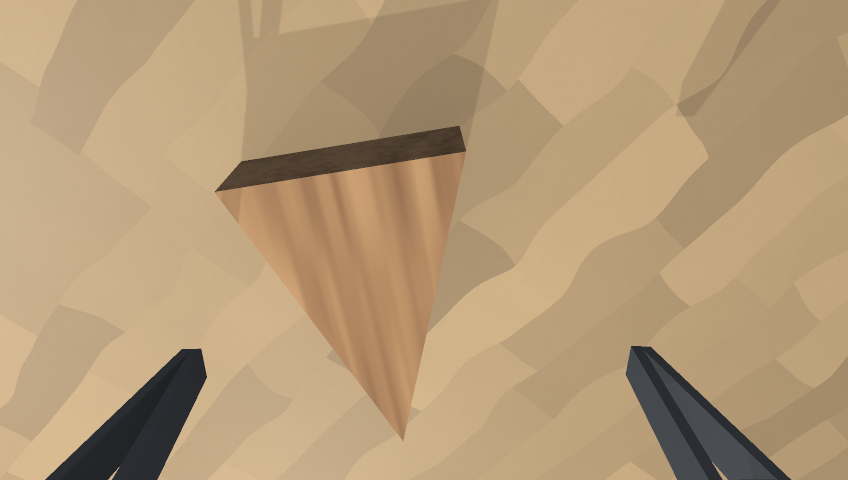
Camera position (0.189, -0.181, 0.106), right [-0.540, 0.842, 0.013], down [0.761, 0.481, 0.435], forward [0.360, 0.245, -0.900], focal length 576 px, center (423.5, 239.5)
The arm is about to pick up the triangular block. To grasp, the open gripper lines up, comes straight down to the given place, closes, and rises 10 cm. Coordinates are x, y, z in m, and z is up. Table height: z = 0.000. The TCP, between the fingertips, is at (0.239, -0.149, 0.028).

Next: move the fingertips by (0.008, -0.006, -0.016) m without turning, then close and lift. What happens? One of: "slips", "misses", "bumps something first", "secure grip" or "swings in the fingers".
secure grip
